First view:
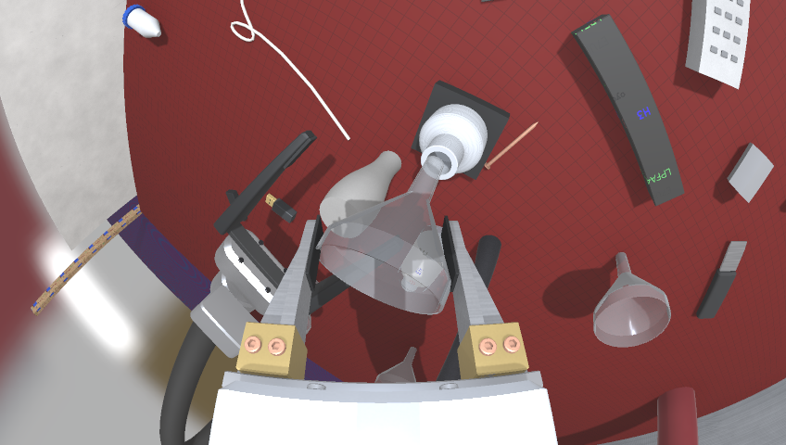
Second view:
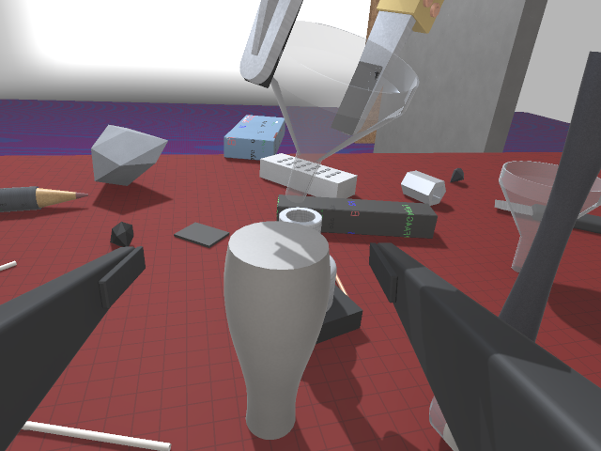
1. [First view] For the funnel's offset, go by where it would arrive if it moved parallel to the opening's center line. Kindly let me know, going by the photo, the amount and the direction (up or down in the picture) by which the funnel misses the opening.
Up, 4.7 mm

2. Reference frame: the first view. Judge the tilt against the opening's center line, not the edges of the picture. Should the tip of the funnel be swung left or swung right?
It should be swung left.

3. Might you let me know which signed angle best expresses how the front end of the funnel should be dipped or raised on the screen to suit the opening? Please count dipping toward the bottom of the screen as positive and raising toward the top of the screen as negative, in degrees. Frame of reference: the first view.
+20°

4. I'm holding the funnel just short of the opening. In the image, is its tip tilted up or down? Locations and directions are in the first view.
Up
